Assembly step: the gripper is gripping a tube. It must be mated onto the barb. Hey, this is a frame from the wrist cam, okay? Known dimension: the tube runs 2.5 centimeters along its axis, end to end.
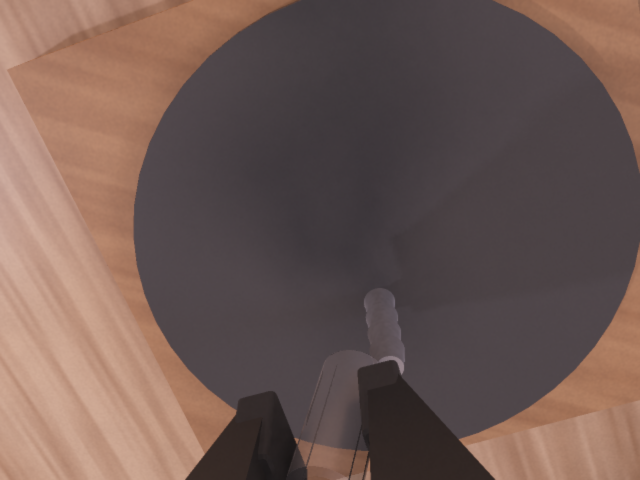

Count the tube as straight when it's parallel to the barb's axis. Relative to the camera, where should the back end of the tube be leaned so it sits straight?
Toward the camera
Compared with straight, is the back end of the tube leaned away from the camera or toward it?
Away from the camera
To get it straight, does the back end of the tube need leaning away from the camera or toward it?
Toward the camera
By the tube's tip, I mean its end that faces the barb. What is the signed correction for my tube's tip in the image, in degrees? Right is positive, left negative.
-14°
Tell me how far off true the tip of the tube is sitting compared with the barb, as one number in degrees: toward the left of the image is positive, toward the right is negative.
-14°
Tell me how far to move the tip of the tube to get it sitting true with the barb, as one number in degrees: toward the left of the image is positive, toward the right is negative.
14°
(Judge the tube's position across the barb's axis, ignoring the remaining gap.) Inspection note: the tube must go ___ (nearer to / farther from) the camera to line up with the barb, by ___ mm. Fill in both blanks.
Farther from, 0.8 mm
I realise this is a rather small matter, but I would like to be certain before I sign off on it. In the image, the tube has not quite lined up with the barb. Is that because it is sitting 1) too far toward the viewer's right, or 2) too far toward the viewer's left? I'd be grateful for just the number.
2
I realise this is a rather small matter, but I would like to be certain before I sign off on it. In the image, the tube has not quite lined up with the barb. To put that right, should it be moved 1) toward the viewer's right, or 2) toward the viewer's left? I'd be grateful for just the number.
1
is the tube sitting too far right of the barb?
no
